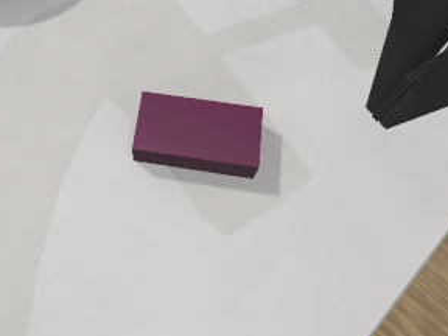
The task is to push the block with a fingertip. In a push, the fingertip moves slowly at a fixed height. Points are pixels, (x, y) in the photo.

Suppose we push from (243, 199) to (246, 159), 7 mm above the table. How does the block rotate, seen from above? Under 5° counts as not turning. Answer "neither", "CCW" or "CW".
CCW
